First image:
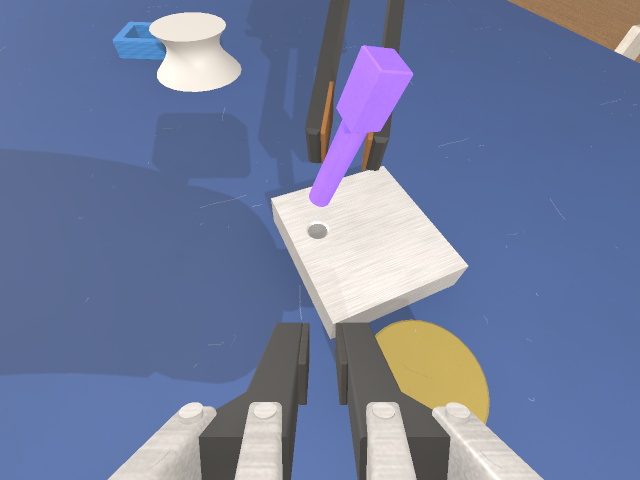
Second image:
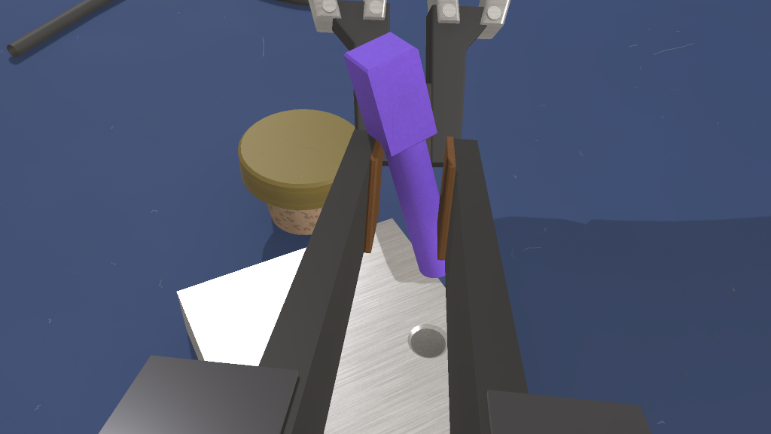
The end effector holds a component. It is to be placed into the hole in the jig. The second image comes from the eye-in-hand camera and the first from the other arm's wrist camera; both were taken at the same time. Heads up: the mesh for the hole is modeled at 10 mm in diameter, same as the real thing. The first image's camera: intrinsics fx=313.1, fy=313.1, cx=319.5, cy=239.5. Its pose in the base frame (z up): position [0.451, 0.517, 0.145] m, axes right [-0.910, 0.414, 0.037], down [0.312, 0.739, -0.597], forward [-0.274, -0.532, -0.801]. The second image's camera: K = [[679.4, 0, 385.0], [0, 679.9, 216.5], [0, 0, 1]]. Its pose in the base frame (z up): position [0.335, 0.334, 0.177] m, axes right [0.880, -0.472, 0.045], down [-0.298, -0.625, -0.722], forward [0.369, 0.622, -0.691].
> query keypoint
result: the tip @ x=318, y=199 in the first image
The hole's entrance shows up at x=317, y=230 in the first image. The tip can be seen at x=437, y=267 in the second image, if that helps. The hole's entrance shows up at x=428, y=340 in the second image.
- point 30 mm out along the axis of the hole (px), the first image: x=319, y=187
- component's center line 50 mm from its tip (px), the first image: x=367, y=101
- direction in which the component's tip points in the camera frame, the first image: [-0.31, 0.51, 0.80]
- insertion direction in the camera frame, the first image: [-0.04, 0.60, 0.80]
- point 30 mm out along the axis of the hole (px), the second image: x=439, y=270
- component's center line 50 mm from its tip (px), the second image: x=394, y=107
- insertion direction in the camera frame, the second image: [-0.05, 0.72, 0.69]
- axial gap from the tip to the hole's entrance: 26.5 mm
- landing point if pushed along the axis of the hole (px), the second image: x=428, y=329
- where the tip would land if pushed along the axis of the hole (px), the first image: x=316, y=236
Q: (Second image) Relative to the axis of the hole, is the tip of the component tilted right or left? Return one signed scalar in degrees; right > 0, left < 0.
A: 16
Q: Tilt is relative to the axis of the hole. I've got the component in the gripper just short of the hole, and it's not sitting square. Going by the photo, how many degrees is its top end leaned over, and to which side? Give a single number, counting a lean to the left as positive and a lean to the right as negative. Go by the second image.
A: 16°
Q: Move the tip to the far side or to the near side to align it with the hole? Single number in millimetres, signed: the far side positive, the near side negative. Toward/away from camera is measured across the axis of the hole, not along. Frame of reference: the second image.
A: -4.1
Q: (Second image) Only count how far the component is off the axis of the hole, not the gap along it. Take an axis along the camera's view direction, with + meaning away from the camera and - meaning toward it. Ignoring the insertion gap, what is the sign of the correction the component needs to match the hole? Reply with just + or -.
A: -
